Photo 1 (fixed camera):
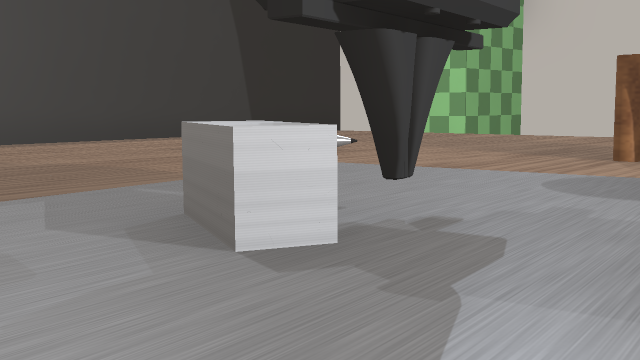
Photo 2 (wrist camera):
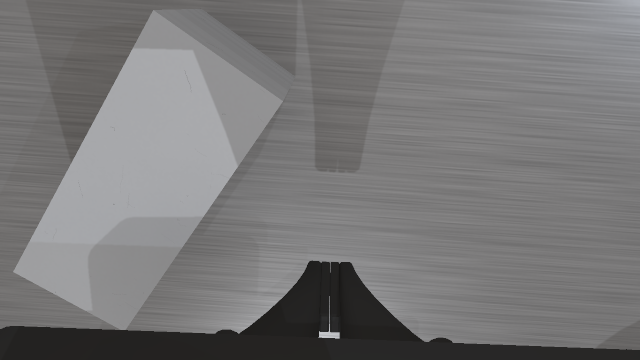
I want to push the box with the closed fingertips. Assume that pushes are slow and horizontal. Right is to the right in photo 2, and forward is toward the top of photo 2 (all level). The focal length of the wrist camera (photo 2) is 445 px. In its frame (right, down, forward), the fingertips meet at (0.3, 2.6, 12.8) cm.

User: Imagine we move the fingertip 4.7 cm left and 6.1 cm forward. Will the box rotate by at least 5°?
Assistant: Yes.

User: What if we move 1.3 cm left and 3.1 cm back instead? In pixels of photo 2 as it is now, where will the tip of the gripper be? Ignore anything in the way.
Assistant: (288, 352)

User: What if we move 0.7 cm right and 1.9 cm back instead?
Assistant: (353, 322)
